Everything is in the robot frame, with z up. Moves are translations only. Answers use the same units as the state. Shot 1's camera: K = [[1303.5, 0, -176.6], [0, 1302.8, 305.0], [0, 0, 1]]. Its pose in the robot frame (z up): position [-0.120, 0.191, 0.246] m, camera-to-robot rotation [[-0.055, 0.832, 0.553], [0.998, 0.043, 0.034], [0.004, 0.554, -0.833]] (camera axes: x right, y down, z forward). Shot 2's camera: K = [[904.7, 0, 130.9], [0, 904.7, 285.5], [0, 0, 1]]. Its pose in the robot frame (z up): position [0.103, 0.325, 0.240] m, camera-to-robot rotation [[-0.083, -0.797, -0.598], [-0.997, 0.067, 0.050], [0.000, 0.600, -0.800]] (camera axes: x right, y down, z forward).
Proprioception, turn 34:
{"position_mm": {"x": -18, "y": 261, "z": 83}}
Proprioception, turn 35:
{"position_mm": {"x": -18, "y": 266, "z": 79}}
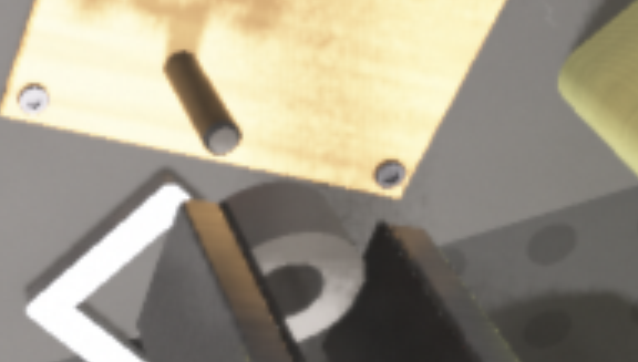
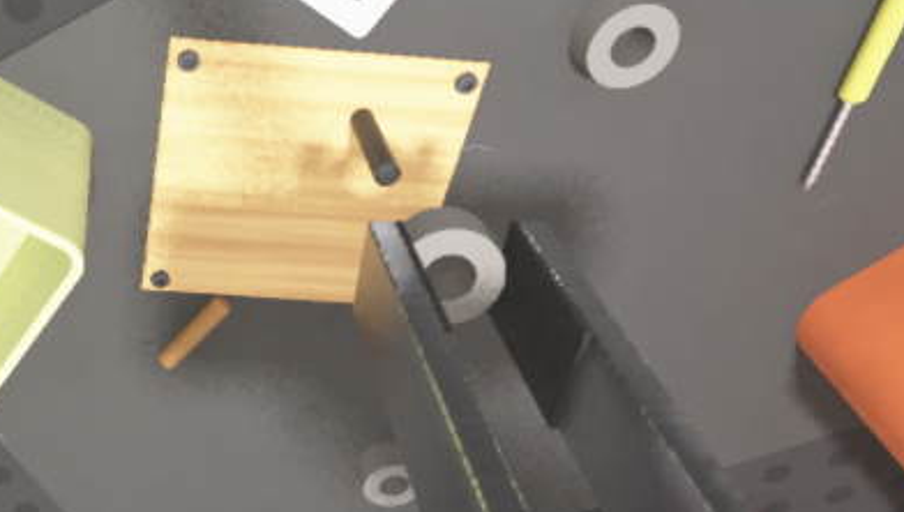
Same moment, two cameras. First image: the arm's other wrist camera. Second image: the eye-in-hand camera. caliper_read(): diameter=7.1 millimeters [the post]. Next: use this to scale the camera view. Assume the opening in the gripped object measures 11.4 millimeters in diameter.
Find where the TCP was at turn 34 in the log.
{"x": -18, "y": 261, "z": 83}
